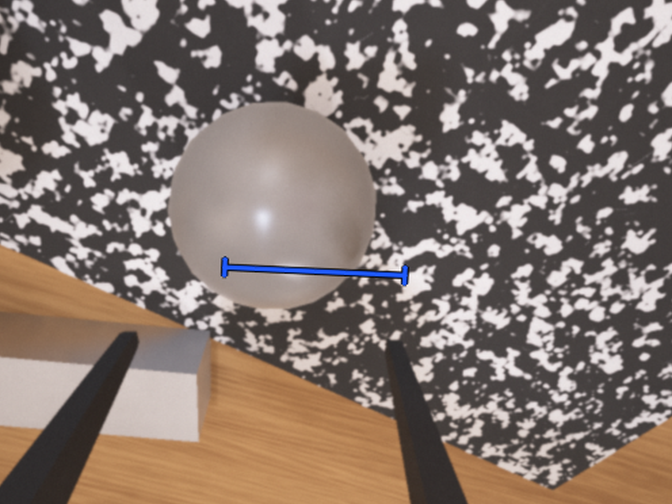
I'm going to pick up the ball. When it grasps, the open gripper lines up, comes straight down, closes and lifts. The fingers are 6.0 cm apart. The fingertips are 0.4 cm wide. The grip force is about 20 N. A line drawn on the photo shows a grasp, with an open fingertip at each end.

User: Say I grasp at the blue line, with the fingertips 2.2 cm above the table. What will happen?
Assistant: A finger catches its edge, and pushes it aside.
